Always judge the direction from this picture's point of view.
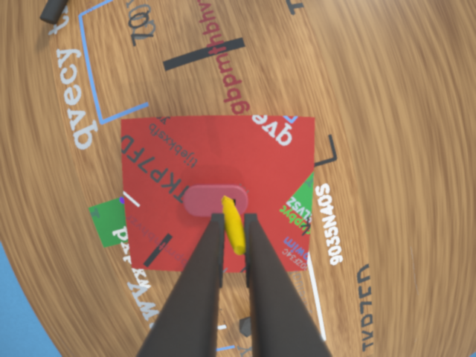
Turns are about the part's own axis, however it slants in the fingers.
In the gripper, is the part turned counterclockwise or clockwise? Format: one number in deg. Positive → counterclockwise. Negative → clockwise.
-31
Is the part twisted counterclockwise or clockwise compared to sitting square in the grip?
clockwise
